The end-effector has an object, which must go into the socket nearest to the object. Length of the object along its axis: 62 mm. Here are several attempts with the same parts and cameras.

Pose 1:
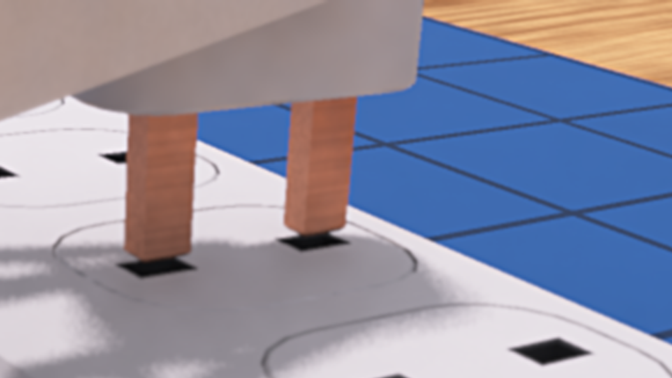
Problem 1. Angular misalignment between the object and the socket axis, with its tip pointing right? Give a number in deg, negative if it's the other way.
0

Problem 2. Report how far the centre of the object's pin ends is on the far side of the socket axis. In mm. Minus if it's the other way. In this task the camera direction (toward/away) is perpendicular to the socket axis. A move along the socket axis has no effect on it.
0

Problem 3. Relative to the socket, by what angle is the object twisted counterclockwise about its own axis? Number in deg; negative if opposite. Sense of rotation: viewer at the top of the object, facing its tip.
0

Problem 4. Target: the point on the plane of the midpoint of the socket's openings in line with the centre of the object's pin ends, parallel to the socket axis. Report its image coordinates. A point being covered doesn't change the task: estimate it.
(237, 253)

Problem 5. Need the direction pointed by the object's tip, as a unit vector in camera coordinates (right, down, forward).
[-0.08, 0.90, 0.42]

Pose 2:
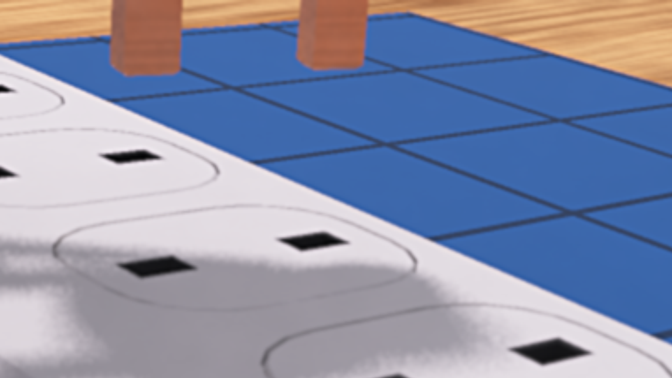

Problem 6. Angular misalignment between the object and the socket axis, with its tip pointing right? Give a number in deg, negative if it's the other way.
0

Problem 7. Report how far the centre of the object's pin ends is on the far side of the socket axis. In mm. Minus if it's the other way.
-2

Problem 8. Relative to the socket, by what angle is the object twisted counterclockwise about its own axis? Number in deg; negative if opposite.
-11

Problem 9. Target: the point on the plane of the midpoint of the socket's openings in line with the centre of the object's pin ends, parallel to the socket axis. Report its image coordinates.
(228, 257)

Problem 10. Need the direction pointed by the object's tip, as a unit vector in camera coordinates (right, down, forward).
[-0.08, 0.90, 0.42]

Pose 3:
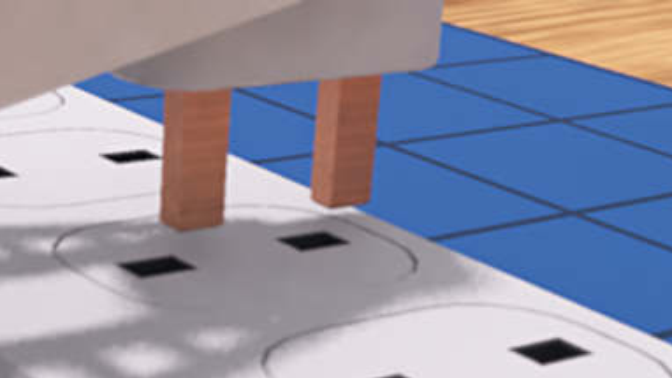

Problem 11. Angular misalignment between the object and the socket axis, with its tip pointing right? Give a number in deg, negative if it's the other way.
0

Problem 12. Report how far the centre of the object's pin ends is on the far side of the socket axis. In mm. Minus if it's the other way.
10

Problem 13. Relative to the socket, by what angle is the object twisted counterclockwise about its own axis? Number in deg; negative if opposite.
0

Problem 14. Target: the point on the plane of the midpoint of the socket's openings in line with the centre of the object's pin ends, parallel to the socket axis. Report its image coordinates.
(266, 230)

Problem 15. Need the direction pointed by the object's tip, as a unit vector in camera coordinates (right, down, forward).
[-0.08, 0.90, 0.42]

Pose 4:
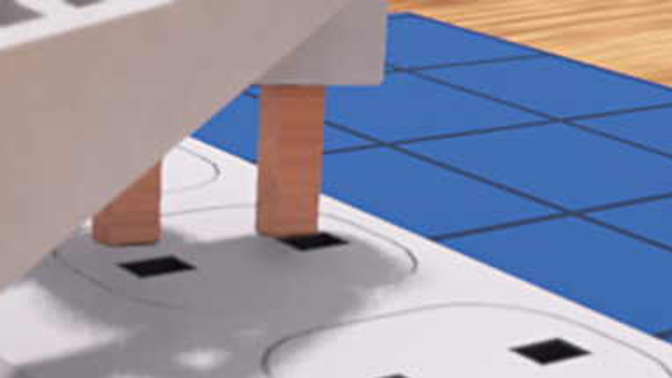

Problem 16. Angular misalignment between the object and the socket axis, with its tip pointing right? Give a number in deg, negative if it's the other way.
1

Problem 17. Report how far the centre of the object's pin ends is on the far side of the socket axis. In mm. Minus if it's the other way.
-2

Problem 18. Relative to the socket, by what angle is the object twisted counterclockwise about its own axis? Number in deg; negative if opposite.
0

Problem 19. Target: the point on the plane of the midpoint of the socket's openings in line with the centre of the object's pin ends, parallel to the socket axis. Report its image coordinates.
(207, 257)

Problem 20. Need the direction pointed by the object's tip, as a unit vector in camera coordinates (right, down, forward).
[-0.05, 0.96, 0.26]

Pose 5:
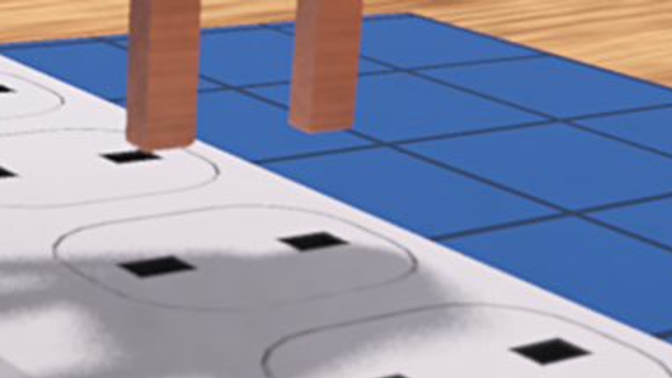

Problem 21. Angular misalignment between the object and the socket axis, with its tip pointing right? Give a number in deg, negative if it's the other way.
0

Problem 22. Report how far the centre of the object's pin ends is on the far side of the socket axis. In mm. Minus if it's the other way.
0

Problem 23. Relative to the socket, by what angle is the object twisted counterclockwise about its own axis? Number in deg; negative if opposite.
0

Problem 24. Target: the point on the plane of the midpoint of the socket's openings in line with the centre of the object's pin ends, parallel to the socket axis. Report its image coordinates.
(235, 253)

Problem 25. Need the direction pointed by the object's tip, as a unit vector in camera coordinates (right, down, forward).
[-0.08, 0.90, 0.42]

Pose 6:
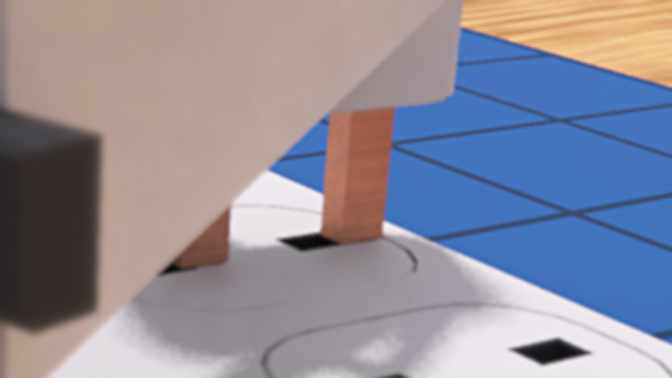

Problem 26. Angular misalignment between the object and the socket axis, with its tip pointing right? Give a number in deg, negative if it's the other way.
0

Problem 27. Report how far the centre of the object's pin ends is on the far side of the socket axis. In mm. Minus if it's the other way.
2

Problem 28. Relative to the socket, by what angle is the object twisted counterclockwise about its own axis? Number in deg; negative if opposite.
-2

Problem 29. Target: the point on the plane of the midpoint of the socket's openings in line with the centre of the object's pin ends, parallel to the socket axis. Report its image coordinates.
(275, 252)

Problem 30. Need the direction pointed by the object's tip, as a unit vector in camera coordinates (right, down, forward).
[-0.08, 0.90, 0.42]

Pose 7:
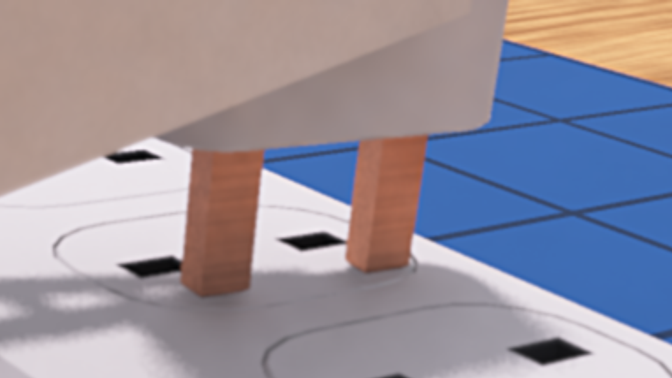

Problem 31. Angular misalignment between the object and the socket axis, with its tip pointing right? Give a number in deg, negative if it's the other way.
-2

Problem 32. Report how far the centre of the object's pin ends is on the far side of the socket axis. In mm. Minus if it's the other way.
-8

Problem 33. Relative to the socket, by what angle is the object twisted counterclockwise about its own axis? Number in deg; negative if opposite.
-2

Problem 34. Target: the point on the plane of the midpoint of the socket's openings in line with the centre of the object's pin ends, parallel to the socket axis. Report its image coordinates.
(297, 281)

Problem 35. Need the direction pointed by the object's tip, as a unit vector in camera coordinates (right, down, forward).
[-0.12, 0.89, 0.44]

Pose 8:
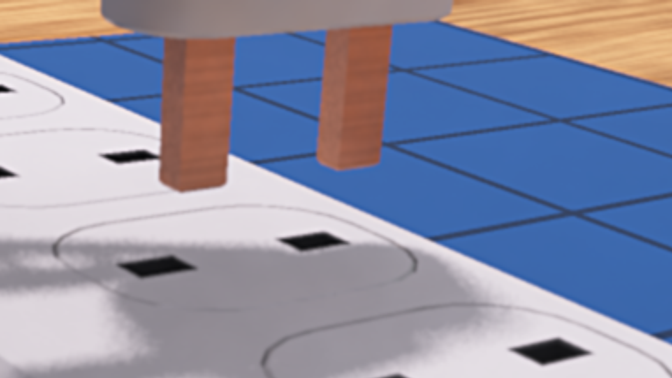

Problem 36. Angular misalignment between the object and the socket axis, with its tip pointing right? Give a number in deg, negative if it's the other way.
0

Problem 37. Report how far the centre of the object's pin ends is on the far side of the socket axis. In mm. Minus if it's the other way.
0

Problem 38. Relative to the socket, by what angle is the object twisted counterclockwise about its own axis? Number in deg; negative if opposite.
1

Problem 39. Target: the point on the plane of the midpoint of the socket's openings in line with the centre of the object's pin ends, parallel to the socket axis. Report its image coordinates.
(267, 256)

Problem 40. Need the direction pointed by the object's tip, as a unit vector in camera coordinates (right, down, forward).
[-0.08, 0.90, 0.42]
